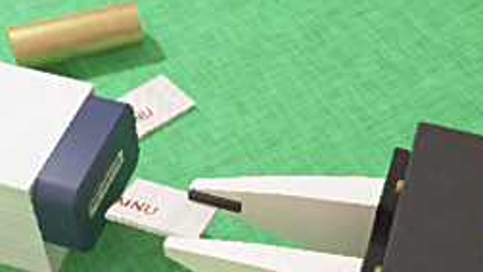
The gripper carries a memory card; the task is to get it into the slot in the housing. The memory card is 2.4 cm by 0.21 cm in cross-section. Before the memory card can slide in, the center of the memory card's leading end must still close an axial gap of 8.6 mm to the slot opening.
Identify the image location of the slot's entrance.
(106, 182)

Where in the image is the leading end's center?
(121, 197)

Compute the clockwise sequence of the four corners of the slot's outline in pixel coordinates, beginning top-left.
(120, 155), (121, 160), (92, 211), (91, 207)

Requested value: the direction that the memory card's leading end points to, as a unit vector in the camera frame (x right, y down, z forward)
[-0.94, -0.26, 0.21]

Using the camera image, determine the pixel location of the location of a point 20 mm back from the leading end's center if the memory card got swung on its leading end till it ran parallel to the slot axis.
(177, 212)

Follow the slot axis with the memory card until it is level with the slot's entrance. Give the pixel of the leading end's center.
(98, 191)

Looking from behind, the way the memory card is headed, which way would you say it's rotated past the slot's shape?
Clockwise.

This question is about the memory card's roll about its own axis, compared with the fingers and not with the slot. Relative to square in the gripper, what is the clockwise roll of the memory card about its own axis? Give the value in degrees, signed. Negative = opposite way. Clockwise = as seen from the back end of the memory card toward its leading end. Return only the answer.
19

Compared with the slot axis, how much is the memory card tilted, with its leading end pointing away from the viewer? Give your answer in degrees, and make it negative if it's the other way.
2

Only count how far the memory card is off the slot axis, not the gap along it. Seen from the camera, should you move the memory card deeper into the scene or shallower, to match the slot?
Deeper

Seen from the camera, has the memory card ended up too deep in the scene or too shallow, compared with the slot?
Too shallow

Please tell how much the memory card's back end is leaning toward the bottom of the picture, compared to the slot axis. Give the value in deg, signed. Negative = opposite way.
1
